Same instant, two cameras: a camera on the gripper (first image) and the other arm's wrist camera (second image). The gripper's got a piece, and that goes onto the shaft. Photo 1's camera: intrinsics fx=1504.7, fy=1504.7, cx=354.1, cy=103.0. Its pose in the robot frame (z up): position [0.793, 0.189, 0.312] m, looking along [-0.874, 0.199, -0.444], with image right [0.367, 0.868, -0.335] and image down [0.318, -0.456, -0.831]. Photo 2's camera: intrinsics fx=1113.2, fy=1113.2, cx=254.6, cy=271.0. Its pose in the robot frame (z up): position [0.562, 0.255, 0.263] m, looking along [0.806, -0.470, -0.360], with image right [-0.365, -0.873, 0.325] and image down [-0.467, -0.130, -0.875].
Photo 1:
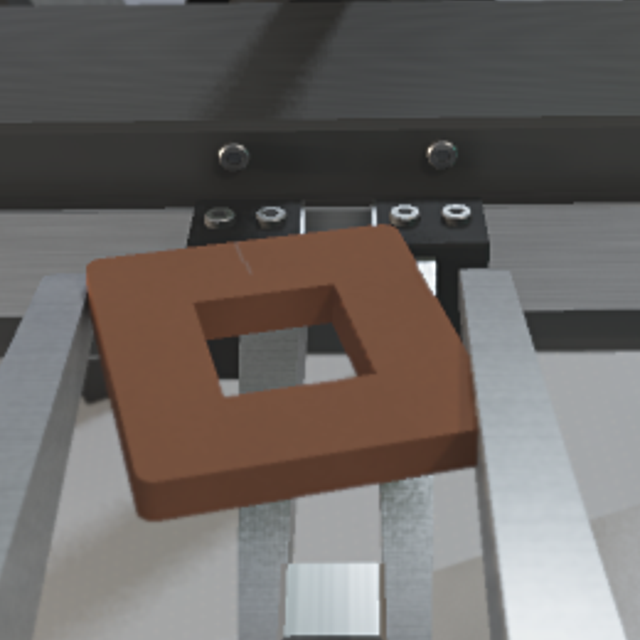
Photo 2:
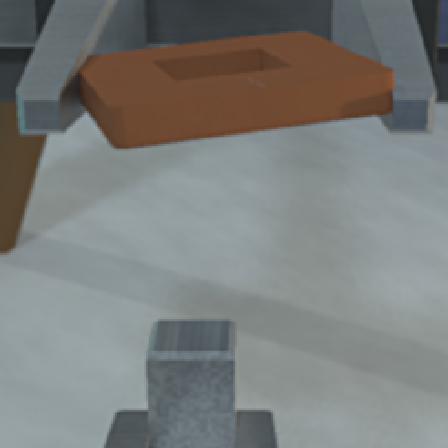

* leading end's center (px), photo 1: [280, 377]
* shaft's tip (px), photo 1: [332, 598]
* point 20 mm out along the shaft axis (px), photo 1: [328, 447]
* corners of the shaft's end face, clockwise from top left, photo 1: [287, 564], [377, 563], [379, 634], [284, 635]
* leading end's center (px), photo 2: [222, 102]
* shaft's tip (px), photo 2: [192, 335]
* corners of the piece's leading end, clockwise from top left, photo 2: [72, 93], [306, 64], [398, 113], [113, 151]
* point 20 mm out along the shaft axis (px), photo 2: [188, 182]
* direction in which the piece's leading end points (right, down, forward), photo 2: [0.06, 0.93, 0.37]
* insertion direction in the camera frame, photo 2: [0.00, 0.93, 0.36]
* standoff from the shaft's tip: 29.5 mm
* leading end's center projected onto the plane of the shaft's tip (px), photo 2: [225, 331]
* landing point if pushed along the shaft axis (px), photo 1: [291, 607]
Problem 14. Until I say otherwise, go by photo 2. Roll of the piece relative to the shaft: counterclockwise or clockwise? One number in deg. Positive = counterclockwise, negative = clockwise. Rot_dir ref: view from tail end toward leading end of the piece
16
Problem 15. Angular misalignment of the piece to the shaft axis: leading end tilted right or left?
right
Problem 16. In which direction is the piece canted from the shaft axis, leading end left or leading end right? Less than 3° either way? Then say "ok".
right
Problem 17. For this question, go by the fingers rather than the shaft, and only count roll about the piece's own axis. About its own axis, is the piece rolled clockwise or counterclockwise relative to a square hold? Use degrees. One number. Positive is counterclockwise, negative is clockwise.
16
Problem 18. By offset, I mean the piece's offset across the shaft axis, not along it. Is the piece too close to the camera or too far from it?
Too far
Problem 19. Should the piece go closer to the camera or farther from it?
Closer
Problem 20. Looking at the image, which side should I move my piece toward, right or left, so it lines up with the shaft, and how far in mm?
Left, 4.2 mm
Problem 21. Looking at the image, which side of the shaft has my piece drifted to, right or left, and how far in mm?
Right, 4.2 mm
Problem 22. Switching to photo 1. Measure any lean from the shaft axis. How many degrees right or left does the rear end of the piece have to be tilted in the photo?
4° left.
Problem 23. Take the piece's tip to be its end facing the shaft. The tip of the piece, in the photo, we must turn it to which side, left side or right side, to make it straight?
right
